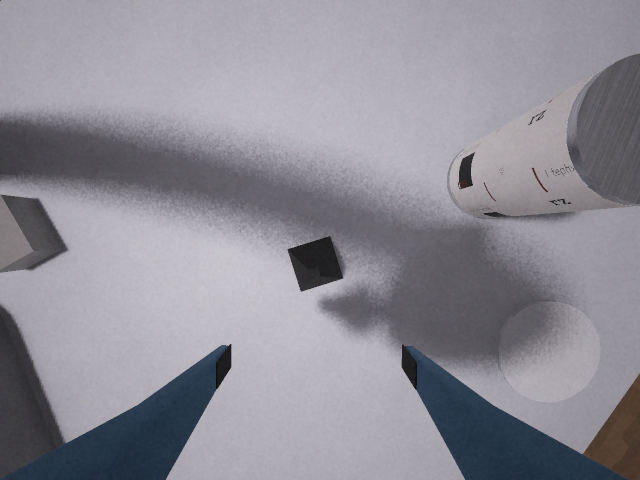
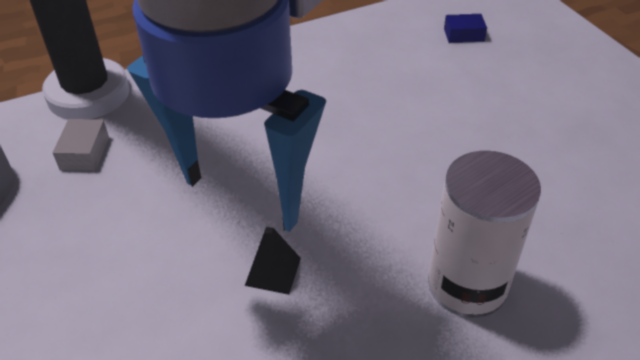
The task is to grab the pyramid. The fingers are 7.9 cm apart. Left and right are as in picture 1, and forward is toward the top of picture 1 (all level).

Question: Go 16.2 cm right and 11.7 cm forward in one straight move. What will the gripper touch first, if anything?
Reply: The can
